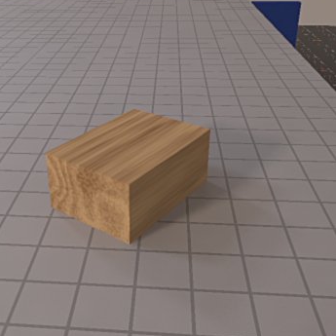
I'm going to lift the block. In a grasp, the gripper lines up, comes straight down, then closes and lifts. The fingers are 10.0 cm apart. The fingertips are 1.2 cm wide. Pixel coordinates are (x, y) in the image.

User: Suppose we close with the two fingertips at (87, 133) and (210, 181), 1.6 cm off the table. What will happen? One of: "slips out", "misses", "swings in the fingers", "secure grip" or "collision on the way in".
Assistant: secure grip
